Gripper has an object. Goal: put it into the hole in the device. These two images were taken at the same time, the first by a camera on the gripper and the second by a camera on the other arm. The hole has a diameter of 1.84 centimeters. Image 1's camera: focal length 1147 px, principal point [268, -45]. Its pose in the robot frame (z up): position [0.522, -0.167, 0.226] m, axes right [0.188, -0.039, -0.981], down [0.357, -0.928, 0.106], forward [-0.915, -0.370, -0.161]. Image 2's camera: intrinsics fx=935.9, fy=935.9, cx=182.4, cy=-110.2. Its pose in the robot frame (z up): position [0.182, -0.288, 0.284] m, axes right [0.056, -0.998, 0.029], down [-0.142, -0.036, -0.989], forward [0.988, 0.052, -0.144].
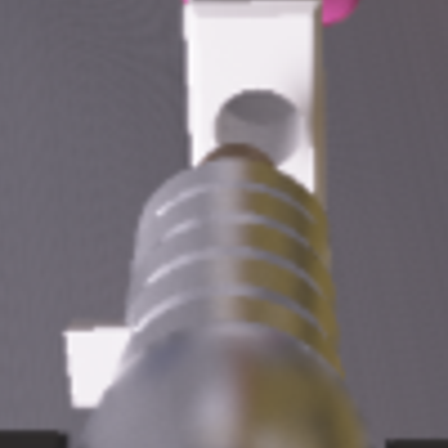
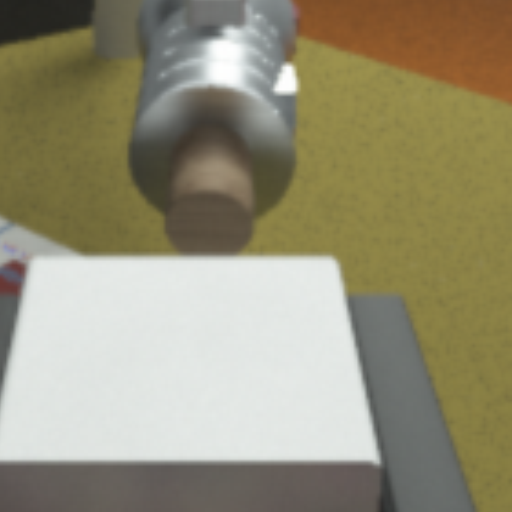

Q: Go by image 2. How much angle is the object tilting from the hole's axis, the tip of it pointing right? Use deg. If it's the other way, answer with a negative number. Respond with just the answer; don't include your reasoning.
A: -3

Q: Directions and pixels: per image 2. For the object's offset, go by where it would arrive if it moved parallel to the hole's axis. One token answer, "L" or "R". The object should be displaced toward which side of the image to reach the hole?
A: L

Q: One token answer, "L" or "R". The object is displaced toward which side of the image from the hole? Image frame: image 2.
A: R

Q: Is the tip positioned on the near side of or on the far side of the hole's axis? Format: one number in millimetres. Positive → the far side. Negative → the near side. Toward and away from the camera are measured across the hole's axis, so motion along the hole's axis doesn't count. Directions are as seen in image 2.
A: -3.6

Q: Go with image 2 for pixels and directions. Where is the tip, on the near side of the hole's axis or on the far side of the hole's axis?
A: Near side

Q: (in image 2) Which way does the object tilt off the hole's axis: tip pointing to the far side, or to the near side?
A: Near side
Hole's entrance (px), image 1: [258, 130]
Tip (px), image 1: [236, 177]
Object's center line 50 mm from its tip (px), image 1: [230, 360]
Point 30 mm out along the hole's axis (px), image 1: [252, 207]
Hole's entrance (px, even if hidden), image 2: [199, 314]
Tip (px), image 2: [208, 227]
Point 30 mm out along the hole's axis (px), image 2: [197, 193]
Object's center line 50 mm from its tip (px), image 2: [214, 83]
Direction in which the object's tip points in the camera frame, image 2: [-0.05, 0.32, -0.95]
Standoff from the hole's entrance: 16.1 mm
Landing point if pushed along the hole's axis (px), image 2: [211, 297]
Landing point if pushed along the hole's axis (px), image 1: [240, 138]
